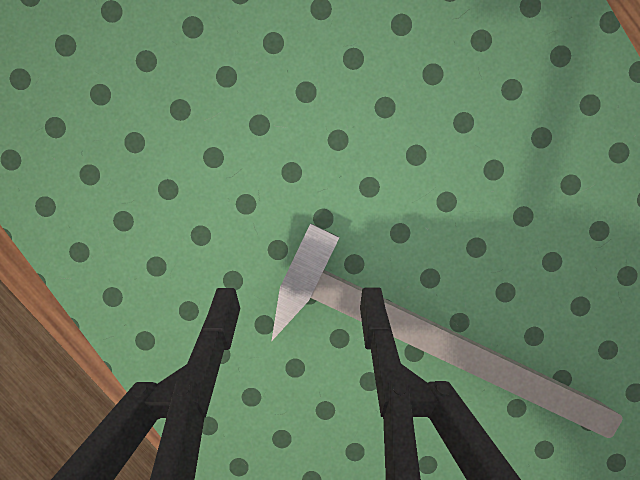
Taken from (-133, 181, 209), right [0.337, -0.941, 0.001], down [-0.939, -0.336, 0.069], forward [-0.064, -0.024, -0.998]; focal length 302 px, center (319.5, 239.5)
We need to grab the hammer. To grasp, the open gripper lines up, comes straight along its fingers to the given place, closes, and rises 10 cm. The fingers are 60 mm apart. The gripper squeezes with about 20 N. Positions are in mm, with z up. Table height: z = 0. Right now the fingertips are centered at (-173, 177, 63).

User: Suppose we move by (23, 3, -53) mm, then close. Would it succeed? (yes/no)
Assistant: yes
